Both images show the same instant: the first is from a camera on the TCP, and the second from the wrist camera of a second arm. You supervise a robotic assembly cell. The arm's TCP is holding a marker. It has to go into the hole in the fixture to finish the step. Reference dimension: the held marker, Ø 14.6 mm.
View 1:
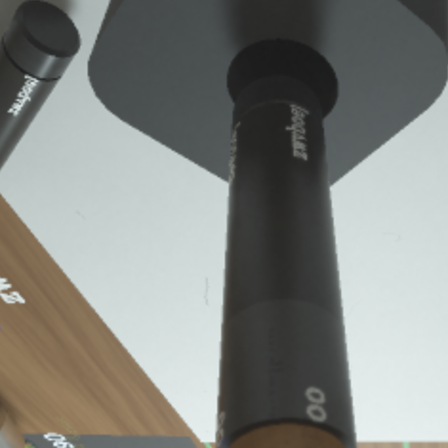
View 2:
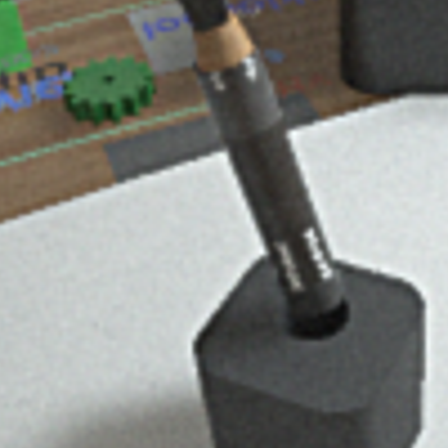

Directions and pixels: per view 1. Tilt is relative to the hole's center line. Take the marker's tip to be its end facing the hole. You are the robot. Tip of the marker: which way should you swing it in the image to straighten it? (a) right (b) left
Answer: a

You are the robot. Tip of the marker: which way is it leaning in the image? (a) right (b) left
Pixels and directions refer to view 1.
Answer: b

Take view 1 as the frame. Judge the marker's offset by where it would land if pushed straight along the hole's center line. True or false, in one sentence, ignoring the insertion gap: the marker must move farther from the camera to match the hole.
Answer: False, it must not move farther from the camera.

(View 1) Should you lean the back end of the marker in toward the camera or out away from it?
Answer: away

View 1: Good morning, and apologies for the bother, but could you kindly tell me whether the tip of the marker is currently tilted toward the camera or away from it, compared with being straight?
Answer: Away
